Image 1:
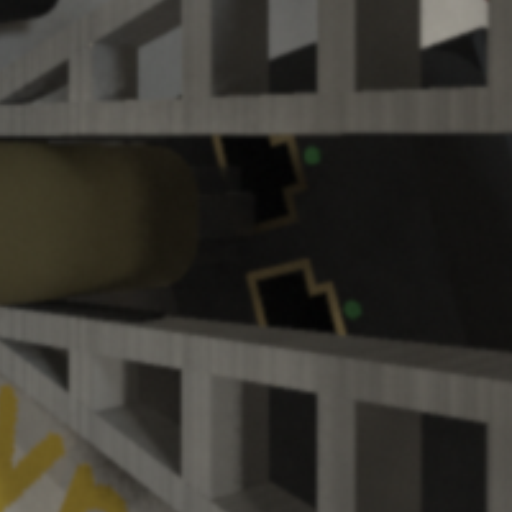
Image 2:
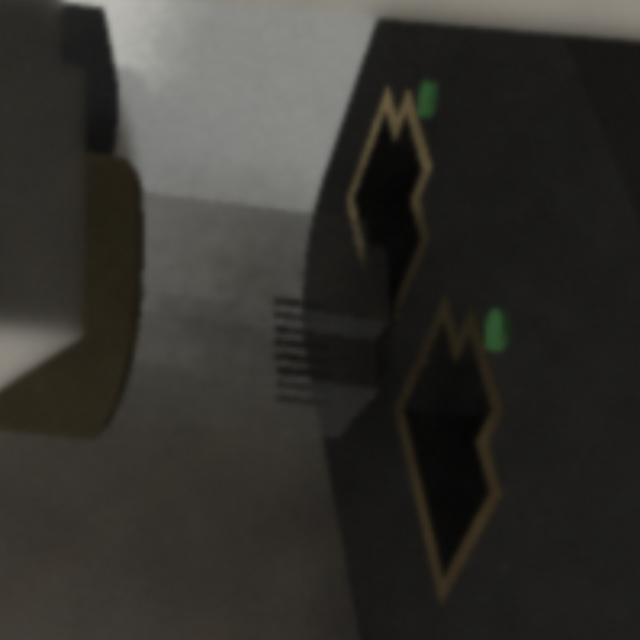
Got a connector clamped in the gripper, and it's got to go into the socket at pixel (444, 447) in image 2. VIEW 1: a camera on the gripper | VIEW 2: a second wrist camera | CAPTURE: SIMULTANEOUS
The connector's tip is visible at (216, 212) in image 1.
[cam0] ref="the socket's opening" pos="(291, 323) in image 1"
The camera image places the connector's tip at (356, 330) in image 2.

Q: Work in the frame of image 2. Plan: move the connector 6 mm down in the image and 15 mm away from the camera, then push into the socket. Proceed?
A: No. That move goes the wrong way. Tilt the connector's tail end 2° down in the image and 2° away from the camera, pivoting on its tip. Roll it 16° counterclockwise, as seen from its tail end. Shift the connector 6 mm down in the image and 15 mm toward the camera. Then slide it straight in.
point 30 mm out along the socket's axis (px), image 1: (133, 350)
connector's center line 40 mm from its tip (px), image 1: (7, 222)
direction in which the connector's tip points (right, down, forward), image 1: [0.69, 0.01, 0.72]
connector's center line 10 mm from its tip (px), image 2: (196, 311)
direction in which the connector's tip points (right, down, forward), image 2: [0.99, 0.11, 0.09]
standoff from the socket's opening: 0 mm
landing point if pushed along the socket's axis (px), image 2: (364, 330)
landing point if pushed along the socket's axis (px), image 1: (218, 212)
